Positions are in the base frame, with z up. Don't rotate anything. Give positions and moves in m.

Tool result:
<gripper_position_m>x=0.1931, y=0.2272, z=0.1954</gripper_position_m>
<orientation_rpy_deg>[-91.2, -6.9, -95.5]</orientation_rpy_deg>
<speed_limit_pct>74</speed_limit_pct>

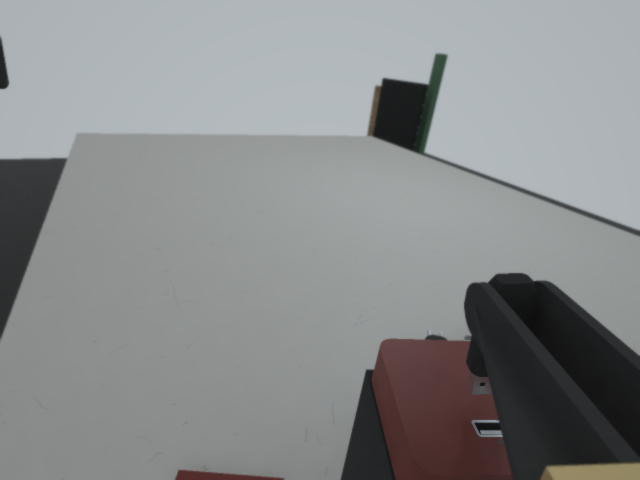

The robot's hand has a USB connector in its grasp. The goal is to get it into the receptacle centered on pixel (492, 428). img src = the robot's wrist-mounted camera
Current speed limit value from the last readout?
74%
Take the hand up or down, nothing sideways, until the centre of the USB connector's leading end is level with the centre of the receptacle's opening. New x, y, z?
x=0.1931, y=0.2272, z=0.1875
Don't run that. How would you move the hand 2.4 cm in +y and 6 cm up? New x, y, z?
x=0.1931, y=0.2512, z=0.2554
